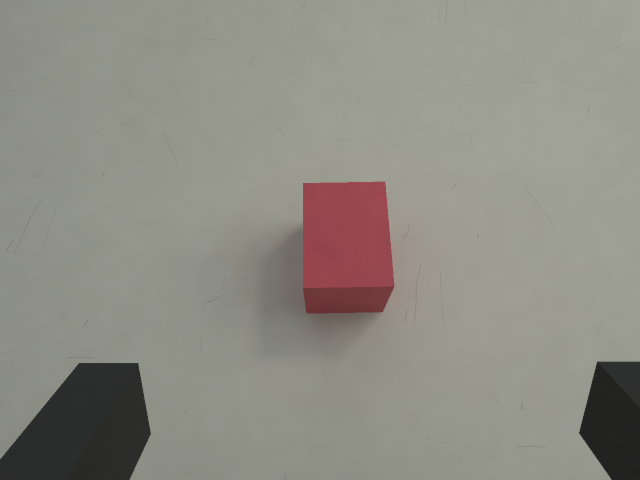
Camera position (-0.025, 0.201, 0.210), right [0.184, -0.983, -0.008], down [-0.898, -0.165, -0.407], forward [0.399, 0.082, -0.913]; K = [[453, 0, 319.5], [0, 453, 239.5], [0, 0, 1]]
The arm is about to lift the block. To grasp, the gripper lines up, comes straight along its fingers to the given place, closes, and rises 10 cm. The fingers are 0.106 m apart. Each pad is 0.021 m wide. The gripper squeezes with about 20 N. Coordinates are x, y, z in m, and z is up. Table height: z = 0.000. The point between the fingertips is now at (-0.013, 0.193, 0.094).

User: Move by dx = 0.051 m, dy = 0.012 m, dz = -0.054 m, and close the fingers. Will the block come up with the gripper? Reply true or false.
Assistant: true

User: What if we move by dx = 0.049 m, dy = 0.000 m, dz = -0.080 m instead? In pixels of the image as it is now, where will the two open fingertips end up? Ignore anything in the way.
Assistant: (247, 300) and (485, 299)

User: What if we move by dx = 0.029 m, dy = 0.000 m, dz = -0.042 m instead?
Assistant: (216, 323) and (518, 322)

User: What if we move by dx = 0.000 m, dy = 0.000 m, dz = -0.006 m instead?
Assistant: (154, 399) and (573, 398)

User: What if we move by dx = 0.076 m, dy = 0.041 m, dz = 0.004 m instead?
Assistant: (96, 113) and (441, 110)
